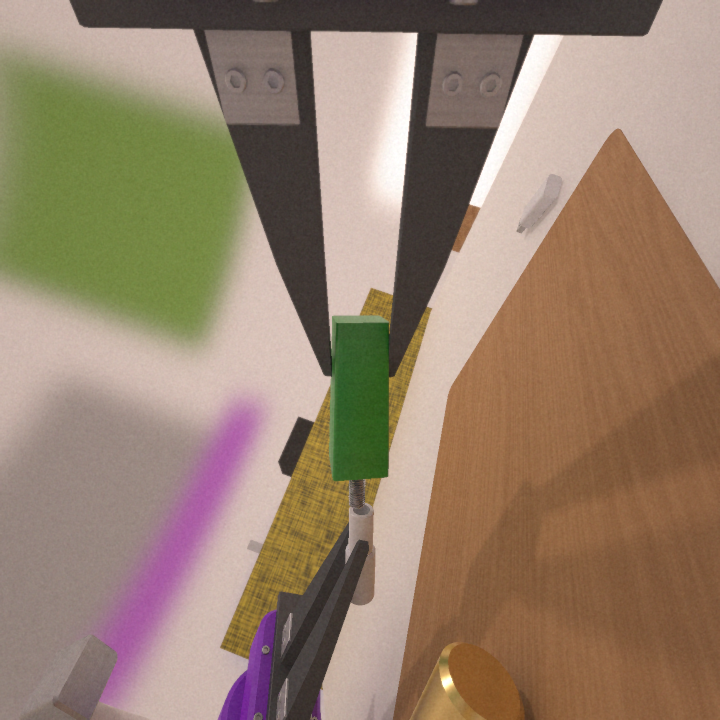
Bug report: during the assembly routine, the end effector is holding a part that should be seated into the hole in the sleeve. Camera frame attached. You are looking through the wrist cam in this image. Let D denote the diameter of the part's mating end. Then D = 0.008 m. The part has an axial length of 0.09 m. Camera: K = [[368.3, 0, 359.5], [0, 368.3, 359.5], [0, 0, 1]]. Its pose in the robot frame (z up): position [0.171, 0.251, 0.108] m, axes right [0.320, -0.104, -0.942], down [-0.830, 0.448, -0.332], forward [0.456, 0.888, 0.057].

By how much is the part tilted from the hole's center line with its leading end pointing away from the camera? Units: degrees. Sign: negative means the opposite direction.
0

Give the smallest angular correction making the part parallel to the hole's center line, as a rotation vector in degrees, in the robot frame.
[0, 0, 0]

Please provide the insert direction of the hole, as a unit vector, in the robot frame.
[-0.69, 0.66, -0.29]

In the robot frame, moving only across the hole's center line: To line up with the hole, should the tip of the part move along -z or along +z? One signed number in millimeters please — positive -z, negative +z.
+2.0

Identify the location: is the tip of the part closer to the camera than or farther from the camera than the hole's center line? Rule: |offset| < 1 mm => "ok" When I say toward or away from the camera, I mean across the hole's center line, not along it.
Closer

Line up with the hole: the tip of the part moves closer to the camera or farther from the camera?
Farther

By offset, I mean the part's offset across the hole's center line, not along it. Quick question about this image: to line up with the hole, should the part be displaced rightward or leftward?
It should be displaced rightward.

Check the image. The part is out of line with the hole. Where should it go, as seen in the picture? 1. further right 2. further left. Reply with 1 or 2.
1

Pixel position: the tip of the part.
[356, 504]

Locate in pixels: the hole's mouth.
[361, 509]

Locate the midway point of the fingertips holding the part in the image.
[359, 373]

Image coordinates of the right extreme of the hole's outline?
[369, 509]

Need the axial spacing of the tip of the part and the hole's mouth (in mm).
4.2

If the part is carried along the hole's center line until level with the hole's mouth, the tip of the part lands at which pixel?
[356, 511]
